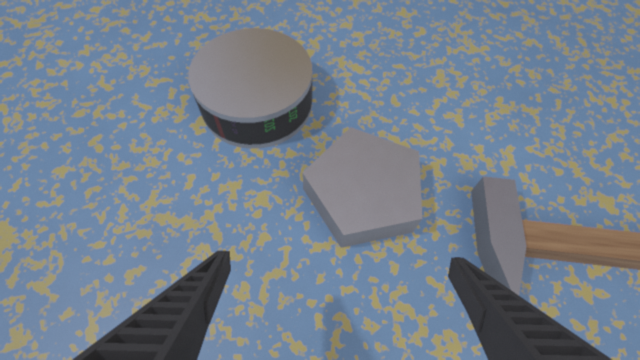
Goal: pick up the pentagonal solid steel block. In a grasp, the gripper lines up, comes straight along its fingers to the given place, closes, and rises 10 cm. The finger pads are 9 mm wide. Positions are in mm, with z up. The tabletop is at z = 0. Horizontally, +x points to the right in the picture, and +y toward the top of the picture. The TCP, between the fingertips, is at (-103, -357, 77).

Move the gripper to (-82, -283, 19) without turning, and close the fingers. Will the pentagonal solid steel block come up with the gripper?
Yes.

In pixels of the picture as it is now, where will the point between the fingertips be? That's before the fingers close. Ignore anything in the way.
(364, 175)
